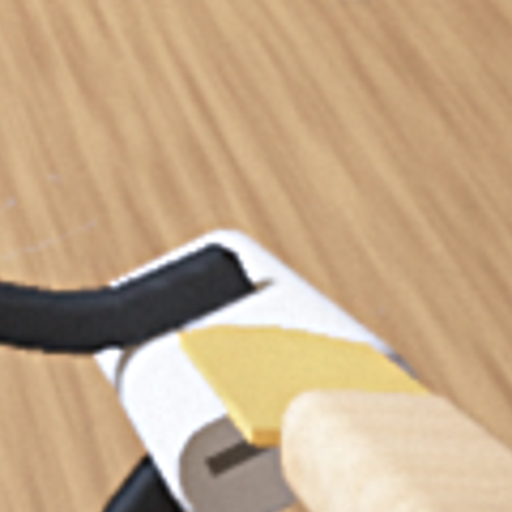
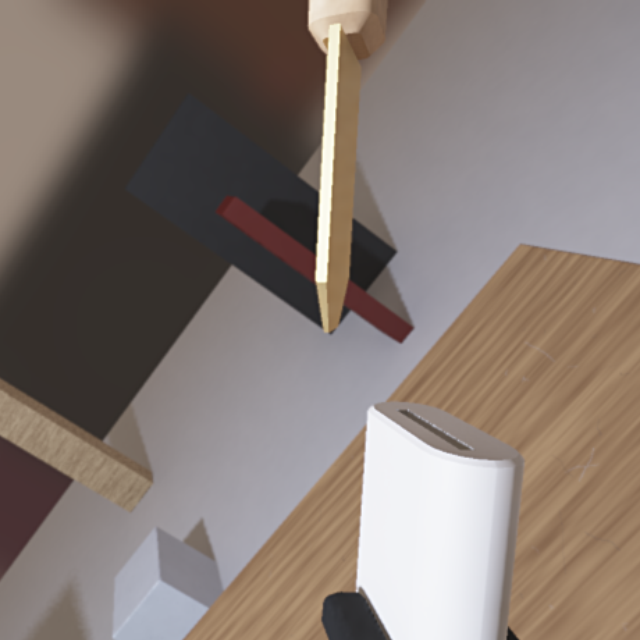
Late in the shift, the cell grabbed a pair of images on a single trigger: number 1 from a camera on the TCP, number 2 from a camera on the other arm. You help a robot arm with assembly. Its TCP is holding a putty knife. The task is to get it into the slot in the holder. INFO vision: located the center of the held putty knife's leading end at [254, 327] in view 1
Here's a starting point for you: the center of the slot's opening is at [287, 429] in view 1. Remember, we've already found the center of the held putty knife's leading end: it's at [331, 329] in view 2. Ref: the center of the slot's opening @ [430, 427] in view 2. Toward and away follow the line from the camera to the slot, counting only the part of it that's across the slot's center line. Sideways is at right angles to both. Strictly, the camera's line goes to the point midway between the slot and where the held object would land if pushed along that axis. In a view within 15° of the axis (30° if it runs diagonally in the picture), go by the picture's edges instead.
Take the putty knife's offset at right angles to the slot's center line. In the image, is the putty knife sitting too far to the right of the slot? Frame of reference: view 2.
No

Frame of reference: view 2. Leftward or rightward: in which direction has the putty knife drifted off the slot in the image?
Leftward

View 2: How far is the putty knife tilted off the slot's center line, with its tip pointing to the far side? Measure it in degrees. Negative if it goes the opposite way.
0

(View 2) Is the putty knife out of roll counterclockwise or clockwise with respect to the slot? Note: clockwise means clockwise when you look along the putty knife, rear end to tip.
clockwise
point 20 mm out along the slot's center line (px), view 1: [335, 484]
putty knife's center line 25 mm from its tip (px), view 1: [315, 388]
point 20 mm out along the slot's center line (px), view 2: [440, 303]
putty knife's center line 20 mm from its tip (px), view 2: [338, 201]
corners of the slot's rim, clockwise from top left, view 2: [395, 409], [407, 409], [475, 449], [459, 449]
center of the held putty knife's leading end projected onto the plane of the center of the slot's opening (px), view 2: [325, 425]
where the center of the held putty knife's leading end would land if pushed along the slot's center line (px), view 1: [223, 296]
